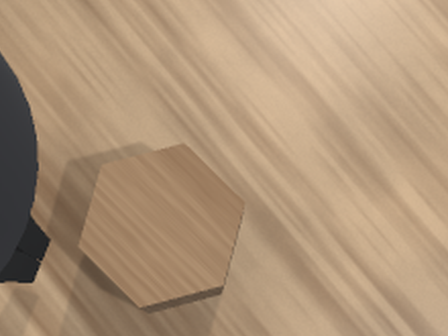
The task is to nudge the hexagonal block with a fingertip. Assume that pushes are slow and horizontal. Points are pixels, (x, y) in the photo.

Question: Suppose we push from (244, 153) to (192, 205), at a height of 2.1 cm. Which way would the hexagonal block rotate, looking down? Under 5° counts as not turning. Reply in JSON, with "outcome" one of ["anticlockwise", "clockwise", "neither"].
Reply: {"outcome": "neither"}
